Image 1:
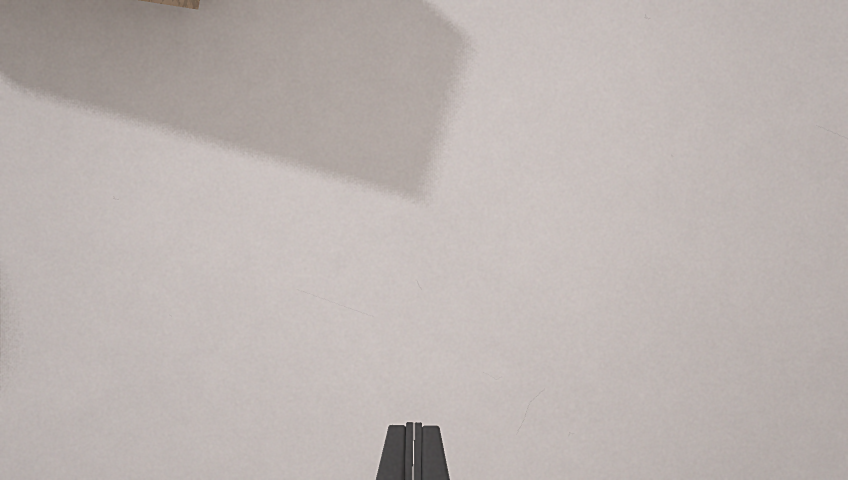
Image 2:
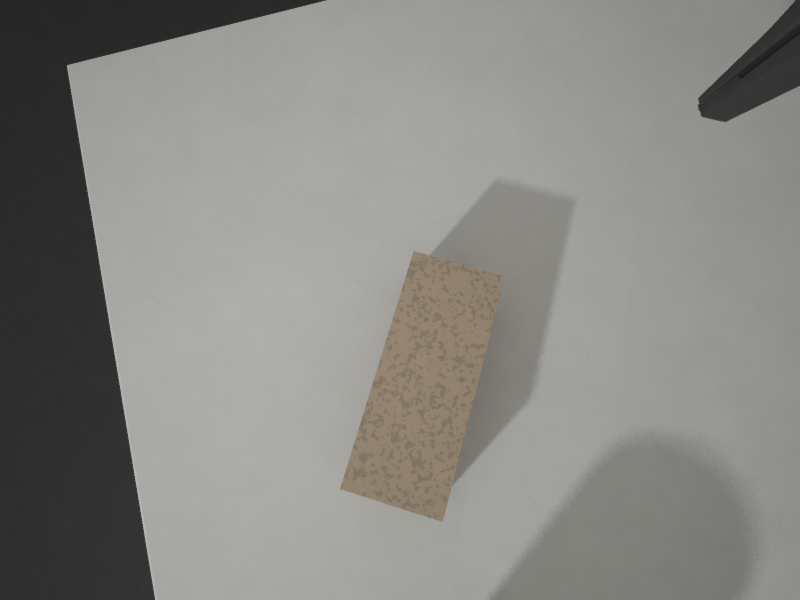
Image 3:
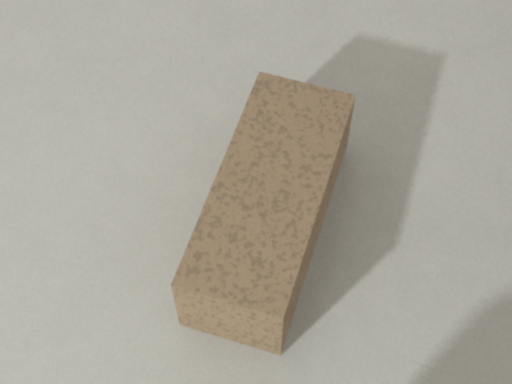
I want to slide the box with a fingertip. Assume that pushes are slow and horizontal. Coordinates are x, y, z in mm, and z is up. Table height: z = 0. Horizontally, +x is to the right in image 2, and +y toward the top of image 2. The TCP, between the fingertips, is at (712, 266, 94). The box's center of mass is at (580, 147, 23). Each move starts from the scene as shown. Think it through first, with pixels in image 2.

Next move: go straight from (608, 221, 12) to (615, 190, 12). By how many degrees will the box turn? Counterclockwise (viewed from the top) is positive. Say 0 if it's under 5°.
Center of mass: (424, 380)
Path: (467, 260) to (480, 308)
Looking along the push, its line passes 43 mm left of the center of mass.
Pushing on the left turns it clockwise.
Answer: -11

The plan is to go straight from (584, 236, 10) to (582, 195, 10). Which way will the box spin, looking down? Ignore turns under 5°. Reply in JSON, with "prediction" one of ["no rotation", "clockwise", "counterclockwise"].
Center of mass: (424, 380)
Path: (428, 239) to (425, 302)
Looking along the push, its line passes 1 mm right of the center of mass.
That leaves almost no lever to turn it.
Answer: {"prediction": "no rotation"}
